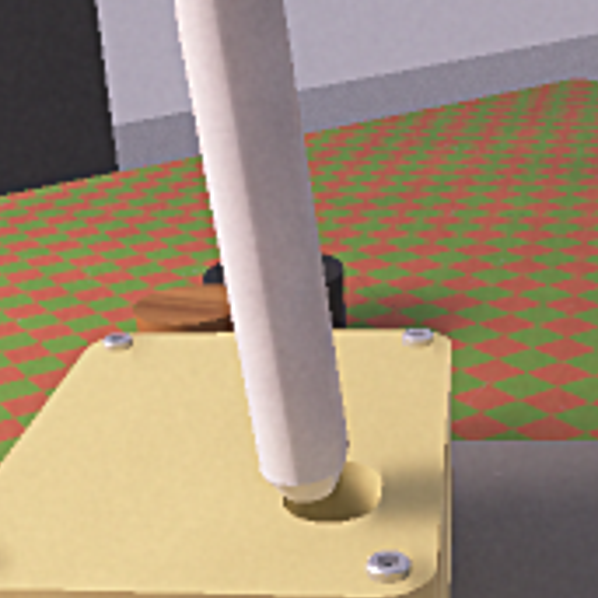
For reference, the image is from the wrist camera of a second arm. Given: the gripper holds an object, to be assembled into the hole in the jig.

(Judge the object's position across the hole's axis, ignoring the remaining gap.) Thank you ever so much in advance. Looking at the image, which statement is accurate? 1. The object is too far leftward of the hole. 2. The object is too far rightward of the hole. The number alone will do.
1
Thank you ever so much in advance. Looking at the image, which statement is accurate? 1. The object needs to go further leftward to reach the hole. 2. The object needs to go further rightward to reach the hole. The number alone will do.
2
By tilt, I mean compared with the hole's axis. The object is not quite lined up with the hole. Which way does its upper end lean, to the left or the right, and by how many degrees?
To the left, 5.1°
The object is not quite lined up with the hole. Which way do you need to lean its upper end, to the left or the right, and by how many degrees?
To the right, 5.1°
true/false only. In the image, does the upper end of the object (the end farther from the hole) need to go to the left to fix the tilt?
false
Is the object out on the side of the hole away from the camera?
No
